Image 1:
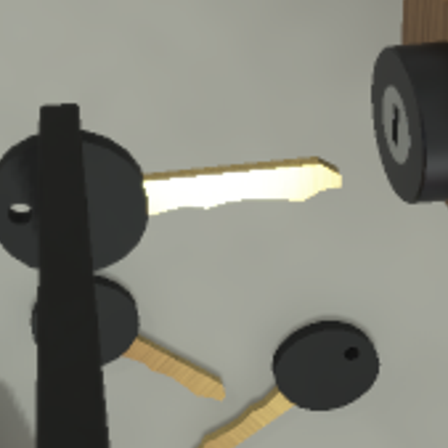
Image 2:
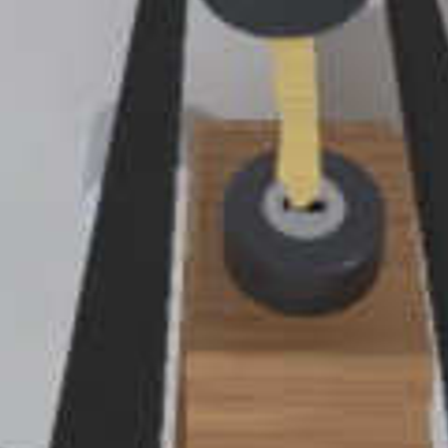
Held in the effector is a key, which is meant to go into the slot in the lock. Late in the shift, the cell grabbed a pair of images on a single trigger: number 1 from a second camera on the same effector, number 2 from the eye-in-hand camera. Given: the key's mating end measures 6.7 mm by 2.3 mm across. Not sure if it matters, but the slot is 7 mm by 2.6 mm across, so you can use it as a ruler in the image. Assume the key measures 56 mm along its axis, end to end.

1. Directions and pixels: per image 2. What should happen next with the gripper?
Tilt the key's tail end 4.0° right and 4.4° to the near side, pivoting on its tip. Move the key 0.9 mm right and 10.7 mm to the far side. Then slide it straight in.
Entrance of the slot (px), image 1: (395, 124)
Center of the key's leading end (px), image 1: (339, 176)
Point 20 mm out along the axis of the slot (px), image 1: (274, 135)
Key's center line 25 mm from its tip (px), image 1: (178, 192)
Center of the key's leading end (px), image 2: (298, 202)
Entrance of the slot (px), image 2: (304, 205)
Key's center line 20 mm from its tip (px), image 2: (292, 90)
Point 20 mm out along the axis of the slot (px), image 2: (307, 109)
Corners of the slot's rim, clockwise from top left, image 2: (281, 198), (326, 199), (327, 212), (282, 211)
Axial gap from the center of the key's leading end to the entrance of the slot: 12.4 mm
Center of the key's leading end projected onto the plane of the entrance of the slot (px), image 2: (296, 261)
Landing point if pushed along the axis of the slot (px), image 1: (417, 169)
